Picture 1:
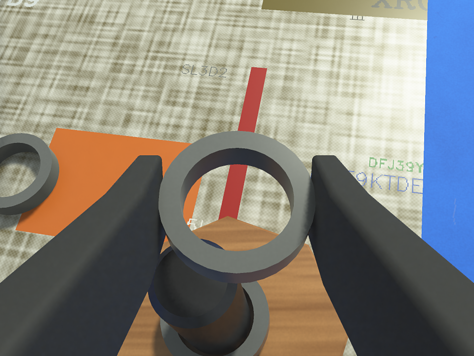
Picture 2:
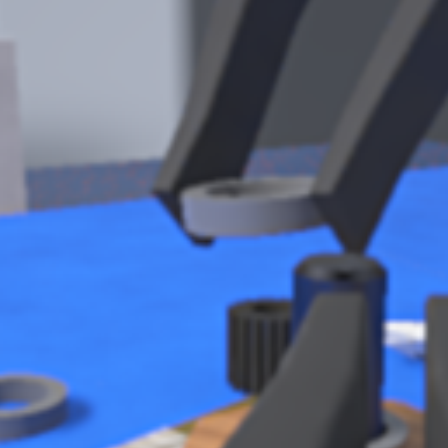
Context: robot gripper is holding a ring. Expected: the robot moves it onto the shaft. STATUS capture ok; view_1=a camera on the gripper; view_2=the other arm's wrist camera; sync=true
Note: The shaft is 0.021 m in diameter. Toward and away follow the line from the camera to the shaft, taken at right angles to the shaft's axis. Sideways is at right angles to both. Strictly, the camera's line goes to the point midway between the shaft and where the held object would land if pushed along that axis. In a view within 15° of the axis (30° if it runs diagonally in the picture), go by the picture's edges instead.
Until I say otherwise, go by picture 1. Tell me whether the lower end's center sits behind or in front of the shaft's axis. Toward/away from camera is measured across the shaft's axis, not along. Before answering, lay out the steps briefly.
Picture 1: lower end at (237, 211), shaft at (190, 279)
Picture 2: lower end at (265, 222), shaft at (341, 260)
Let g be the gap along the axis, d the offset away from picture 1's camera, and s the offset to the right in picture 1
s ≈ 15.3 mm
In picture 1 it looks 6.5 mm out along the axis: 0.32 g + 0.93 d - 0.19 s = 6.5
In picture 2 it looks 7.3 mm out along the axis: 0.97 g - 0.24 d + 0.02 s = 7.3
Solving: g = 9.0 mm, d = 7.0 mm
Answer: behind

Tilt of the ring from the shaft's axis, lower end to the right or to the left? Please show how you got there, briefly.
Lower end at (237, 211)
10 mm back along its center line: (237, 190)
If it were straight, that would be at (232, 191)
The difference has a component of 4.6 px to the right
At about 4.94 px/mm, that's 4.6 / 4.94 = 0.9 mm
Its tail end leans asin(0.9 / 10) = 5° that way, so its lower end points to the left
Answer: left
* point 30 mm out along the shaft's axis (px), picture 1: (159, 232)
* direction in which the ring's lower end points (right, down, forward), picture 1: [0.00, 0.47, 0.88]
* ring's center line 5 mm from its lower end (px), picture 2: (263, 198)
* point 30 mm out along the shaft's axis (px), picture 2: (344, 119)
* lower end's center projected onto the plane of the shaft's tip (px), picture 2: (265, 264)
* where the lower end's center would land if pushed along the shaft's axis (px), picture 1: (240, 226)

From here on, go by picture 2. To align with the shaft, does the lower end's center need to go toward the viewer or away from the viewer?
away

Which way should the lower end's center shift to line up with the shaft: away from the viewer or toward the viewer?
away
